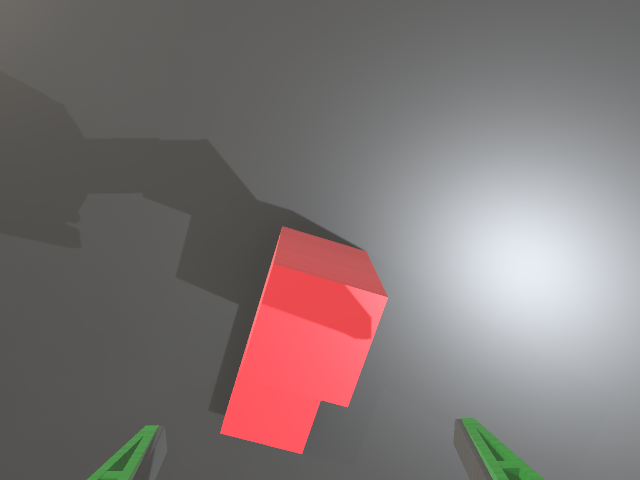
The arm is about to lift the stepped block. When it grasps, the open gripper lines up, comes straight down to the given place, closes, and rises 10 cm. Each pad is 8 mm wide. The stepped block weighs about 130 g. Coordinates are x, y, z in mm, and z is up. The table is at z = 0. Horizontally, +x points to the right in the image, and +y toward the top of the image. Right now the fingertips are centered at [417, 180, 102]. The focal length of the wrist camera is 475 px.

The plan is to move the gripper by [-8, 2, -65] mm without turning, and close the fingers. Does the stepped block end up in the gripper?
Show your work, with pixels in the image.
Open fingertips: [193, 331] and [386, 327]
Their height above the table: 37 mm
Way in: clear.
The fingers overlap it by 25 mm from their tips.
Width at the pads: 44 mm
Once gripped, the pads press on it about 15° from head-on.
Weight: about 130 g
Center of mass: [302, 326], 4 mm horizontally from the middle of where it's gripped
The pads can hold that.
Answer: Yes.
